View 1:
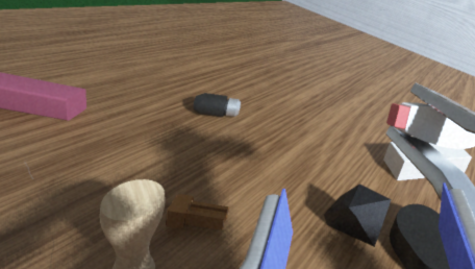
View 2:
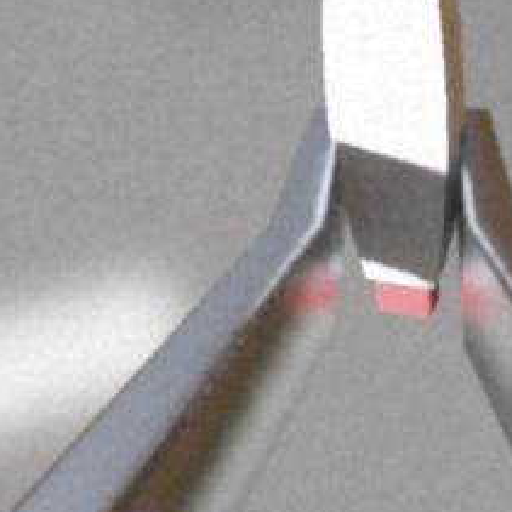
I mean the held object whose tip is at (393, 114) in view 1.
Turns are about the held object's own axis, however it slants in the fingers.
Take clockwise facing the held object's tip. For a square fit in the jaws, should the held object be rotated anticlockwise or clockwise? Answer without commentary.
clockwise
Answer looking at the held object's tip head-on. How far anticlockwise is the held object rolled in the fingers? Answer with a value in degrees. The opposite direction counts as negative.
17
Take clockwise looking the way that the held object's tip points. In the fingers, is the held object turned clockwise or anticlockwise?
clockwise
